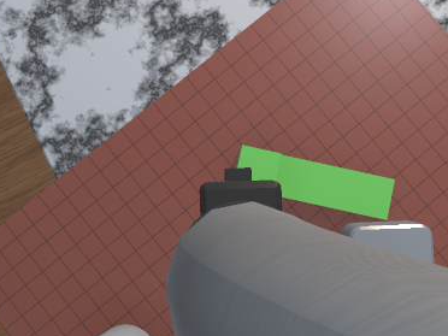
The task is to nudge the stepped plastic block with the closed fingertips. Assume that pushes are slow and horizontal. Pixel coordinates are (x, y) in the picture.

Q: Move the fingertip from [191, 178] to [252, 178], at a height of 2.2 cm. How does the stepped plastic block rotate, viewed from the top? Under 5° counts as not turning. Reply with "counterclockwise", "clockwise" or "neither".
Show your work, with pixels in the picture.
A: In the picture, it goes mostly right.
The center of mass is at [290, 177].
The push's line passes through the center of mass.
Pushing right, through the center of mass, slides it with almost no turn.
Answer: neither
